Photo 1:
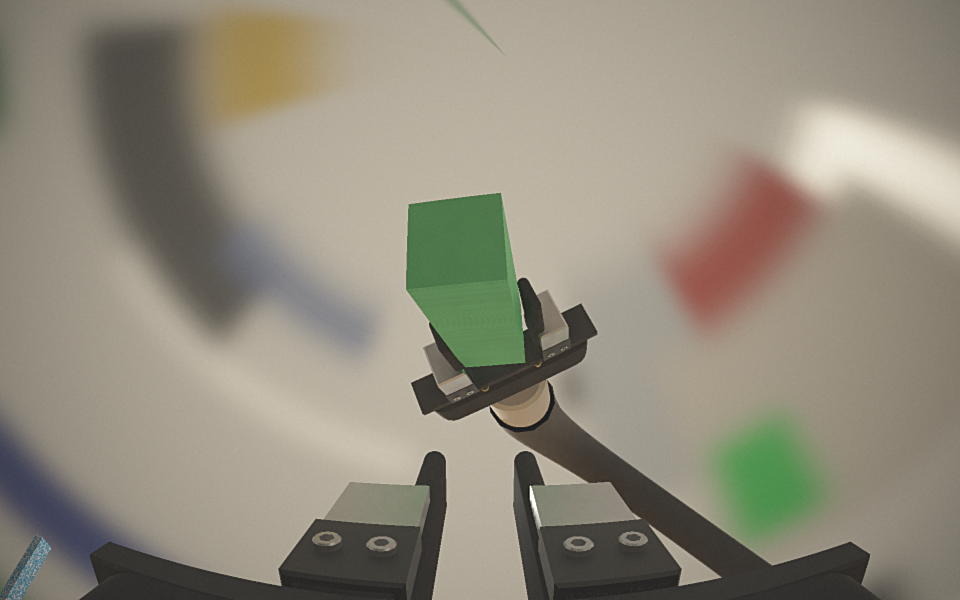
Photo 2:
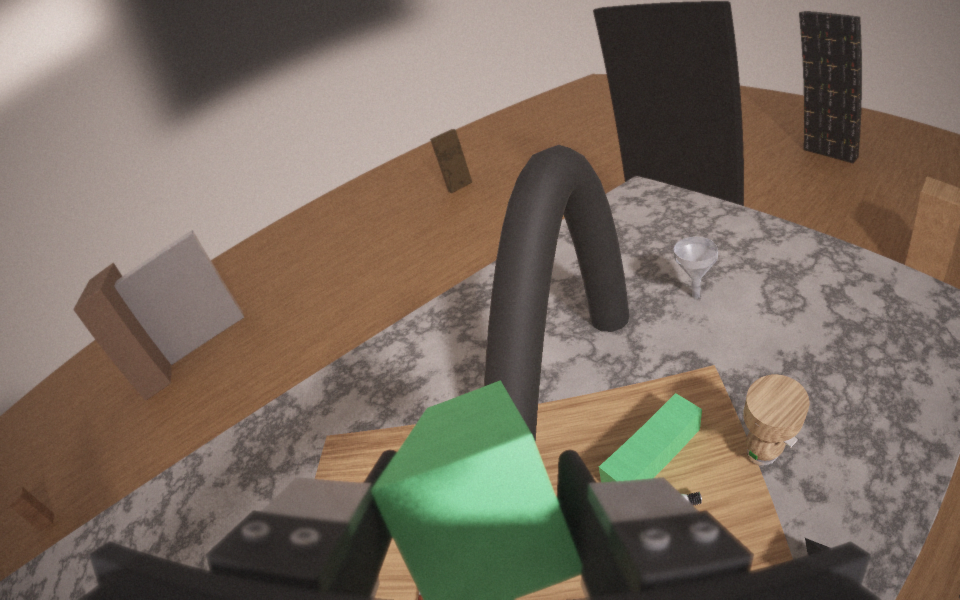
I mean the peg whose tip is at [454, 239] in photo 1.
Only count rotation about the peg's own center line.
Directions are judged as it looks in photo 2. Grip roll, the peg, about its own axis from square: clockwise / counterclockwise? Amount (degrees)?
Counterclockwise, 21°
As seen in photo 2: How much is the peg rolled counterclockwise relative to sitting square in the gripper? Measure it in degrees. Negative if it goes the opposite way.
+21
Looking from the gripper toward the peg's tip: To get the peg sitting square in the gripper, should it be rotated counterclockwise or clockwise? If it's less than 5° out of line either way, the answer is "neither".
Clockwise
